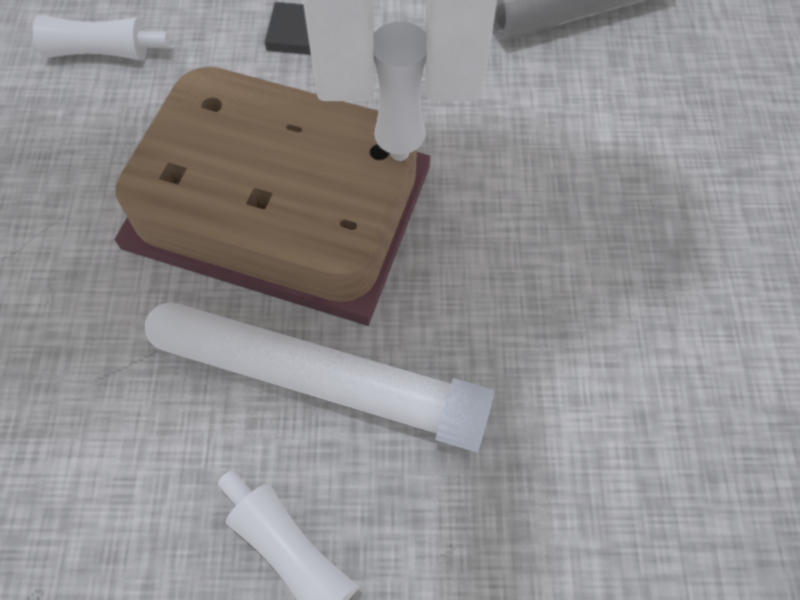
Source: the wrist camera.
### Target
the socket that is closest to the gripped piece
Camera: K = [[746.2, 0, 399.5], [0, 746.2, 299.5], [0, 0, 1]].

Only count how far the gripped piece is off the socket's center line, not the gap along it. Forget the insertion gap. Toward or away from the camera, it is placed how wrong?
Too much toward the camera
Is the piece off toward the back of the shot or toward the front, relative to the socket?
Toward the front
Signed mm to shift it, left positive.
4.9 mm
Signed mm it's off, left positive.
-4.9 mm
